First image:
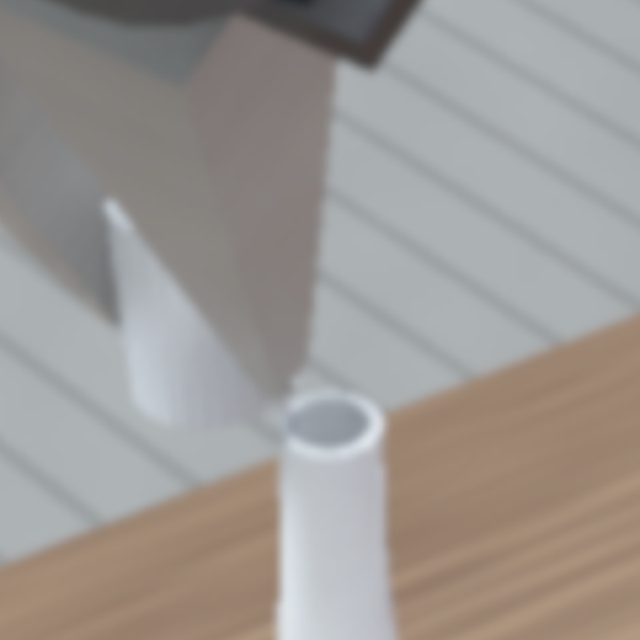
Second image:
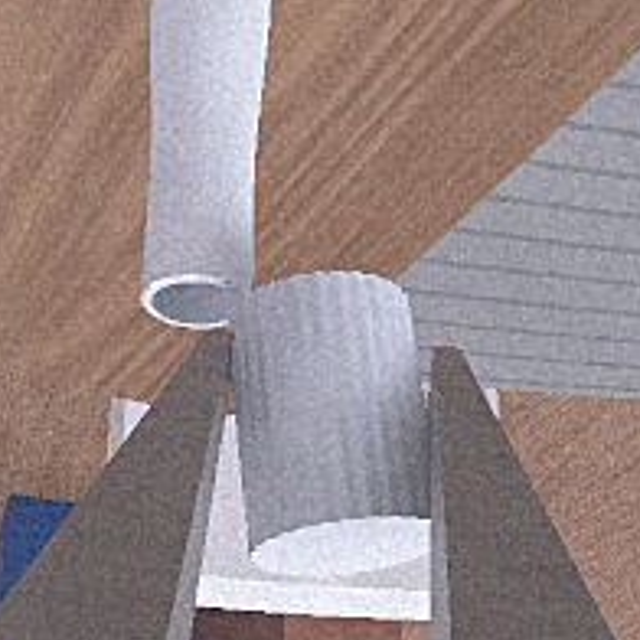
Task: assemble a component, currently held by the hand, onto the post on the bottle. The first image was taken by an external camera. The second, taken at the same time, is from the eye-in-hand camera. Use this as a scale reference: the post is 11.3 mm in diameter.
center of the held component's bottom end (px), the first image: [215, 382]
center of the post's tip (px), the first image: [329, 423]
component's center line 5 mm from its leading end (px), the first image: [210, 344]
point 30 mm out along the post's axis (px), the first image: [322, 199]
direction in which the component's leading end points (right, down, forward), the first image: [0.05, 0.83, 0.56]
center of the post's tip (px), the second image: [196, 303]
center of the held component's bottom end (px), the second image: [317, 314]
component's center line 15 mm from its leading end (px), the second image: [336, 454]
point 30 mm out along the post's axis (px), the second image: [186, 583]
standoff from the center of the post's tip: 3.3 mm
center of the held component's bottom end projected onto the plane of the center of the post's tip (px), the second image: [317, 285]
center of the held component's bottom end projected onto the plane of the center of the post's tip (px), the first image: [217, 406]

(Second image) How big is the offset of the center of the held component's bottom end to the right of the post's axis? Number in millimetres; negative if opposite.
+12.1

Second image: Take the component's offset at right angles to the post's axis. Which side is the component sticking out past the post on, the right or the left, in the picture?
right

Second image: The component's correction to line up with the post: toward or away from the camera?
Away

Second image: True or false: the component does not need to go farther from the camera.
False

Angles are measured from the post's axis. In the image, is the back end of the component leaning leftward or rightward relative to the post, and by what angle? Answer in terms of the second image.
Rightward, 6°

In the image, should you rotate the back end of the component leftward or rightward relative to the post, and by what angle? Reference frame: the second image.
Leftward, 6°

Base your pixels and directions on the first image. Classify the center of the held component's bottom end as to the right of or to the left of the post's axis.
left

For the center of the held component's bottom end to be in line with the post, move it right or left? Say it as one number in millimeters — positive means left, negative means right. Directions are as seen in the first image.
-12.2
